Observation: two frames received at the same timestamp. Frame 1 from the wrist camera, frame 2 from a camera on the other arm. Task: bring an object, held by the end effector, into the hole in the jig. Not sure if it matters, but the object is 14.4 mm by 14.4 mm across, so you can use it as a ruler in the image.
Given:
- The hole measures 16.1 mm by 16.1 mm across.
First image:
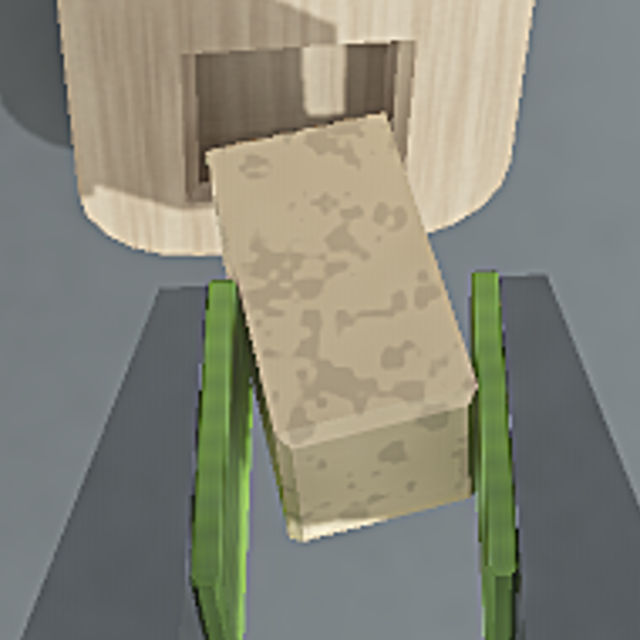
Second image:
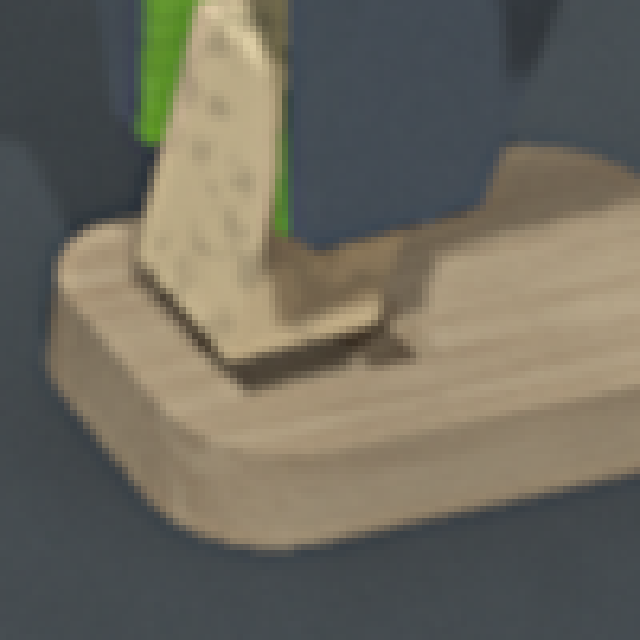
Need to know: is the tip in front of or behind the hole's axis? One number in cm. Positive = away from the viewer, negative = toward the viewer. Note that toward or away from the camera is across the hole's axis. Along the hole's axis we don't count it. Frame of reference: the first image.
0.39
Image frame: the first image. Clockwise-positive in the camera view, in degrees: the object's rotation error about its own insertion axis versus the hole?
-5°
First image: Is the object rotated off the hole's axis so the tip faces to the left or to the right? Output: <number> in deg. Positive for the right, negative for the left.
-7
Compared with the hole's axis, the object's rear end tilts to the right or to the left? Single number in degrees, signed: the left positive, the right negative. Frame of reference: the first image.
-7
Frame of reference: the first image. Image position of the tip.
[300, 181]
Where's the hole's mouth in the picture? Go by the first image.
[297, 124]
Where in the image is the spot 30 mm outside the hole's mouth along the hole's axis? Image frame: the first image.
[337, 450]
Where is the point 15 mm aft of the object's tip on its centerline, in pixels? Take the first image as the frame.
[342, 329]
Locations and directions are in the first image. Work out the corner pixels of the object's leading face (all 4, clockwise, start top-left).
[216, 148], [371, 114], [377, 211], [231, 245]
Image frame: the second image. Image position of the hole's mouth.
[289, 315]
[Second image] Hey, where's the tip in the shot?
[252, 297]
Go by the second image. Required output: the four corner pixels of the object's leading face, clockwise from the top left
[149, 267], [275, 237], [357, 327], [229, 360]
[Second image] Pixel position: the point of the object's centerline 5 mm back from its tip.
[265, 251]
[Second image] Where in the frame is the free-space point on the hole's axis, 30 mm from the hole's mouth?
[342, 4]
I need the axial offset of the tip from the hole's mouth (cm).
0.27 cm
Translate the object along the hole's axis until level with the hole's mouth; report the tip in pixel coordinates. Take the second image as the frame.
[248, 323]
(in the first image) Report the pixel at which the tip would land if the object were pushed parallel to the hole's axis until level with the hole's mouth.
[297, 155]
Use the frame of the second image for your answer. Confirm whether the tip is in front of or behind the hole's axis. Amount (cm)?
in front, 0.22 cm
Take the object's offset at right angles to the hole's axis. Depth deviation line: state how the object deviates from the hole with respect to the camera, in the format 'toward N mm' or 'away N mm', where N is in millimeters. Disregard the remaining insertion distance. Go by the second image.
toward 2.2 mm
